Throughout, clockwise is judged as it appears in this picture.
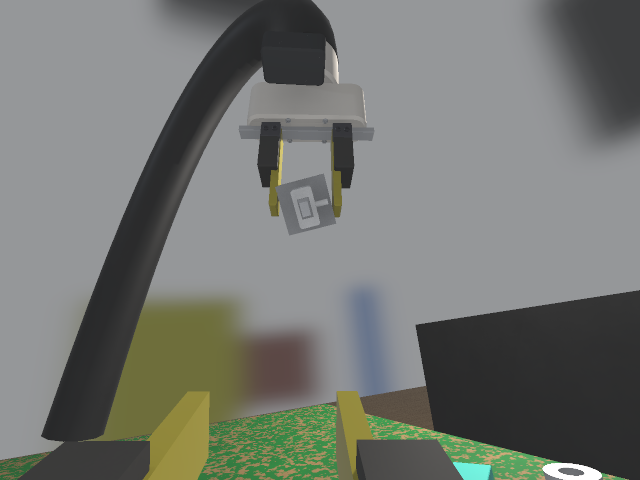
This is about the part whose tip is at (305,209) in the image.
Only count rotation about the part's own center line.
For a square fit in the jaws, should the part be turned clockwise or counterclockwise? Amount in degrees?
Clockwise, 15°
